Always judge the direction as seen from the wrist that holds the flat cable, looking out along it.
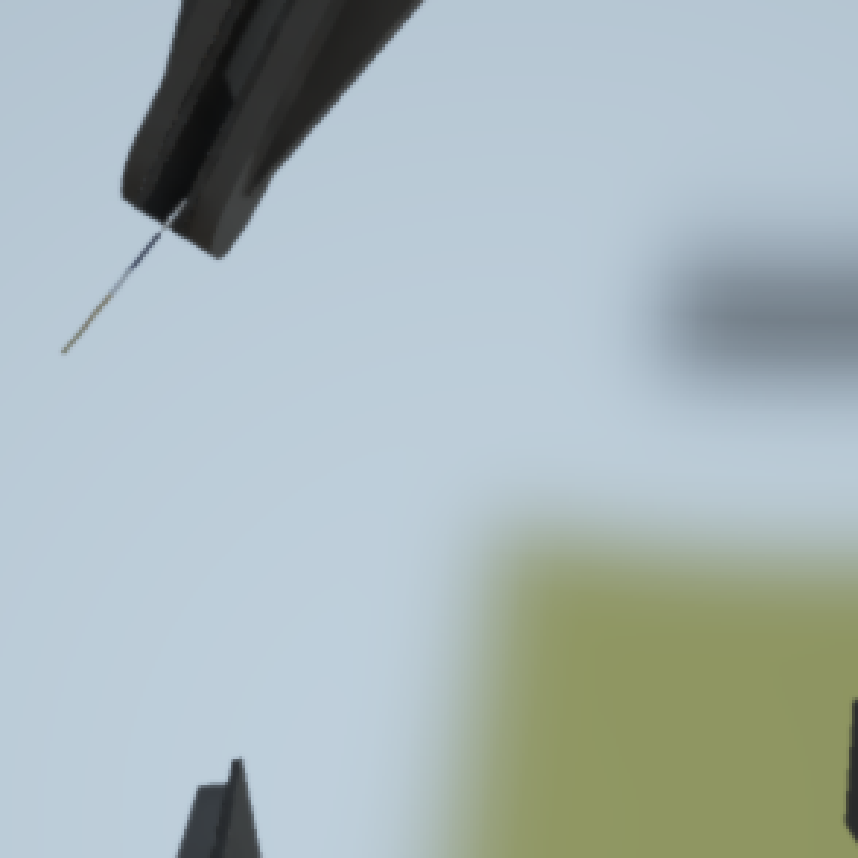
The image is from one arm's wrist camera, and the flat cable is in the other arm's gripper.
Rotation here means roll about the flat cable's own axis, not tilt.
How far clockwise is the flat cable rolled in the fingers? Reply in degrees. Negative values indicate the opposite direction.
-18.1
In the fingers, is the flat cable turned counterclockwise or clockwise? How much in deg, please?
counterclockwise, 18.1°
